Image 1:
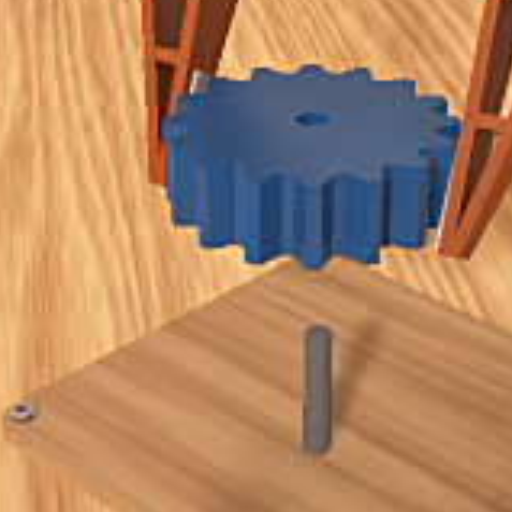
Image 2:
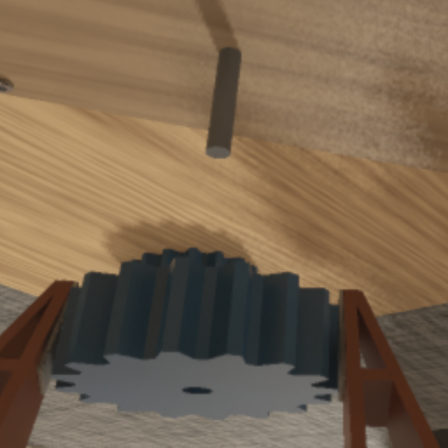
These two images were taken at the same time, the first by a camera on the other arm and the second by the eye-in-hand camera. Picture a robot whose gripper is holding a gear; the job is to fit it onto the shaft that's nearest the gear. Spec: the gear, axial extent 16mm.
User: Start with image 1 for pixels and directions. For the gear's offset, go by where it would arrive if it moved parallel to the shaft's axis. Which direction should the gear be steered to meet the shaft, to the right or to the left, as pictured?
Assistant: It should be steered to the right.
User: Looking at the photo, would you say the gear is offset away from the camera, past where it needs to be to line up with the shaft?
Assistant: No
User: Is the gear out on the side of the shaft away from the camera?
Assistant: No
